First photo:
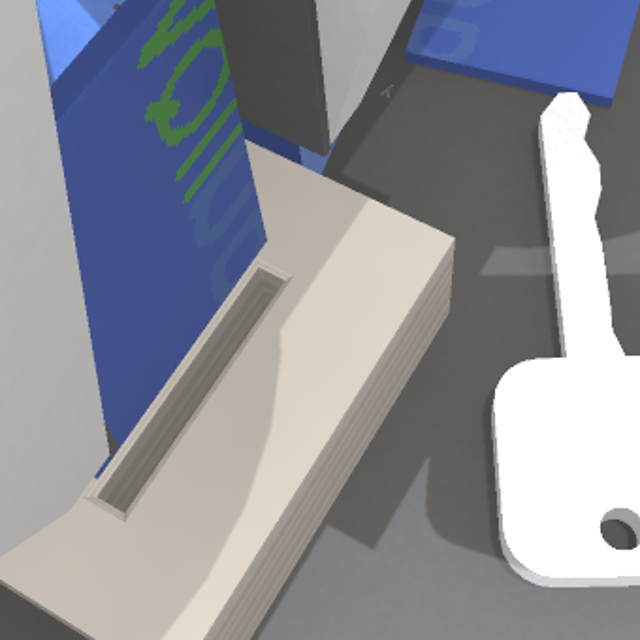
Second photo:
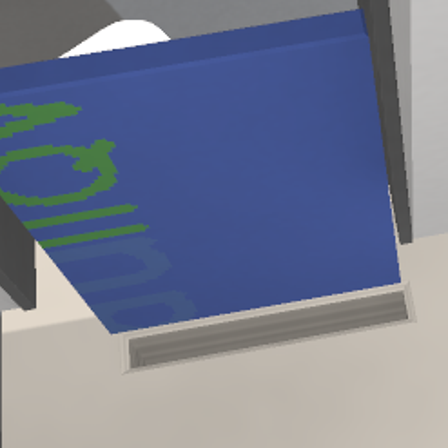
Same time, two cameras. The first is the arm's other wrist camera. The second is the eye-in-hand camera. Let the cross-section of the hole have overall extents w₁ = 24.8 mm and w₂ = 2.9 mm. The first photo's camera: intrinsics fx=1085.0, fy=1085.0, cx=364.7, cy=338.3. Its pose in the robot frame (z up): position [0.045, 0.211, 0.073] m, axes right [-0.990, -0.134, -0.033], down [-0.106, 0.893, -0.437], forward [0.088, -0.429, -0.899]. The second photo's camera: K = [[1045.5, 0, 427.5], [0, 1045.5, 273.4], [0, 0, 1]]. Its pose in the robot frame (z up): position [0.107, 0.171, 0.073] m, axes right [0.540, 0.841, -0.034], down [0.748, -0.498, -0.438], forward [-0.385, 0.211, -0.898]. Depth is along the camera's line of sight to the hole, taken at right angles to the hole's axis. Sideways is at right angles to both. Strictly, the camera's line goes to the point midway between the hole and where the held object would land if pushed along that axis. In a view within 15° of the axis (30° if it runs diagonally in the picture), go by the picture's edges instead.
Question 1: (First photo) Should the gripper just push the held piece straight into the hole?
Yes. It's lined up and straight, so guide it straight in.
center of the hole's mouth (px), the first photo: [193, 380]
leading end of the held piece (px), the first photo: [176, 349]
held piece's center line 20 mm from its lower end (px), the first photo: [116, 214]
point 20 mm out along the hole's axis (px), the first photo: [142, 263]
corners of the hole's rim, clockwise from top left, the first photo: [257, 263], [284, 277], [122, 511], [94, 494]
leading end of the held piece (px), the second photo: [256, 298]
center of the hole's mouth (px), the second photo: [267, 326]
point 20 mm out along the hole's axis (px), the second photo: [218, 215]
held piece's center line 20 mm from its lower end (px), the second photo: [200, 170]
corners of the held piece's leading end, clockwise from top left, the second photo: [110, 312], [397, 261], [401, 283], [111, 335]
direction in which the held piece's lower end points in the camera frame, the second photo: [0.03, 0.44, 0.90]
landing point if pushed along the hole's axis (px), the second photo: [269, 328]
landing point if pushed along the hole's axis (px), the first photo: [190, 381]
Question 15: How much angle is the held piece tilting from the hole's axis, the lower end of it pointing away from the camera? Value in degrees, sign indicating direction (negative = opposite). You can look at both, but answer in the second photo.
0
